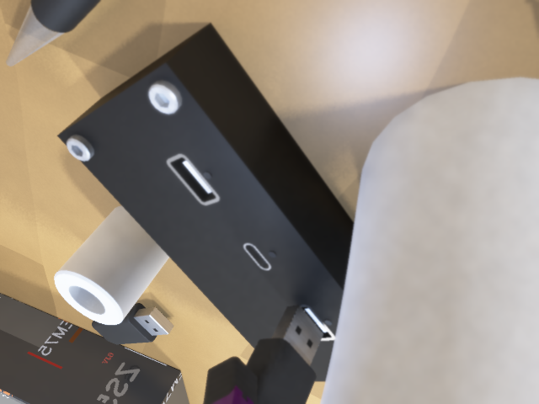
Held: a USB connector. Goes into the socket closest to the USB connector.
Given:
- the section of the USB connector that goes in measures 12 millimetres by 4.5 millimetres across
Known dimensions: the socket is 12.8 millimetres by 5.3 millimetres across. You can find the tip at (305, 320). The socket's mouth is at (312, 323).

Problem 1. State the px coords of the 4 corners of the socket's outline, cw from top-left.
(292, 308), (307, 306), (333, 337), (317, 338)
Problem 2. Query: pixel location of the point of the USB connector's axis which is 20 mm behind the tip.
(275, 385)
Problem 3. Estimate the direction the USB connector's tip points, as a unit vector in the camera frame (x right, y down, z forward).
[0.41, -0.65, 0.65]
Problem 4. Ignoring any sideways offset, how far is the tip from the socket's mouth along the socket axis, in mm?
1 mm
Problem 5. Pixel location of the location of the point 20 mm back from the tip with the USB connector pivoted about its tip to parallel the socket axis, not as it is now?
(275, 385)
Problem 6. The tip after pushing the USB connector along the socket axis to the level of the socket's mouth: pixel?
(307, 315)
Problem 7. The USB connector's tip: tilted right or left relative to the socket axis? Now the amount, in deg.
0 deg
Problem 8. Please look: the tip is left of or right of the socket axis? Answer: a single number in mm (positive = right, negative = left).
-2
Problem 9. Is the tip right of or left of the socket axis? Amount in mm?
Left, 2 mm
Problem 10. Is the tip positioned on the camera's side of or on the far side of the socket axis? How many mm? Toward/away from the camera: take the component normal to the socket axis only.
Camera's side, 2 mm
